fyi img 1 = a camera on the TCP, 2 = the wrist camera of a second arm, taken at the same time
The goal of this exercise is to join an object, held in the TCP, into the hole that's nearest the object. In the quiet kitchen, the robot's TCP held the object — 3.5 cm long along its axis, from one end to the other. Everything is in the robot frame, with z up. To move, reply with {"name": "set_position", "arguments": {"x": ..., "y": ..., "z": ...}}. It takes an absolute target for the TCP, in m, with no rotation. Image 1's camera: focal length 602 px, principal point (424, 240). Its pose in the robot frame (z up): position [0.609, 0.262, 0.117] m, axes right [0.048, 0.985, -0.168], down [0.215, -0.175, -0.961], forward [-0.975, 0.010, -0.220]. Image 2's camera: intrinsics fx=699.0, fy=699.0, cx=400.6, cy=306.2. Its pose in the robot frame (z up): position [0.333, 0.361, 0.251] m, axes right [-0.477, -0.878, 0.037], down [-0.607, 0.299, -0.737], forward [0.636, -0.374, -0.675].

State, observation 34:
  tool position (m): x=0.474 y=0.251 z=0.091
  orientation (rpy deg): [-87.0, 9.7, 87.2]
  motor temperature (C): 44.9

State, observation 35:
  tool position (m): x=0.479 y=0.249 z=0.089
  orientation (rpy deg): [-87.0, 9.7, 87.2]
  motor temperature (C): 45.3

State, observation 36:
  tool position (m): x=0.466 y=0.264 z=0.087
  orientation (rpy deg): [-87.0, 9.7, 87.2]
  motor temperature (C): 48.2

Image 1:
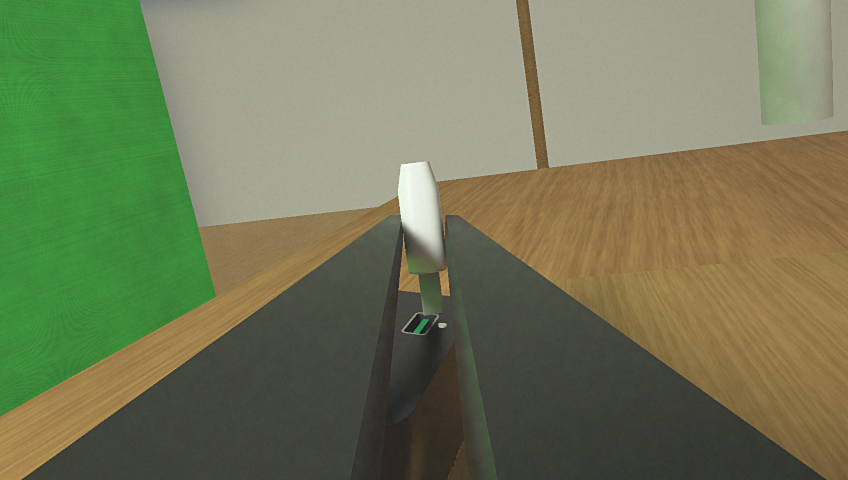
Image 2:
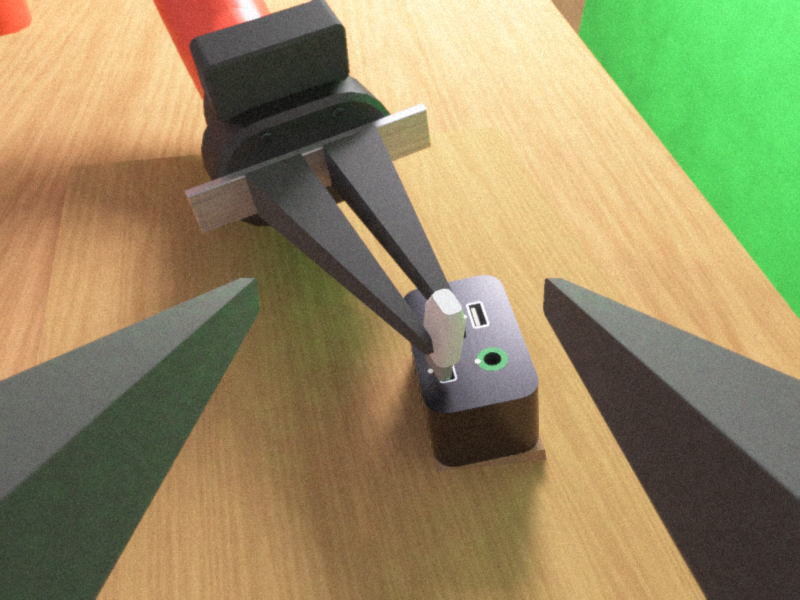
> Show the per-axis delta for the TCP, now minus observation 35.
x=-0.013 y=0.015 z=-0.002
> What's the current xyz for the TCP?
x=0.466 y=0.264 z=0.087
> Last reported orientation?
[-87.0, 9.7, 87.2]
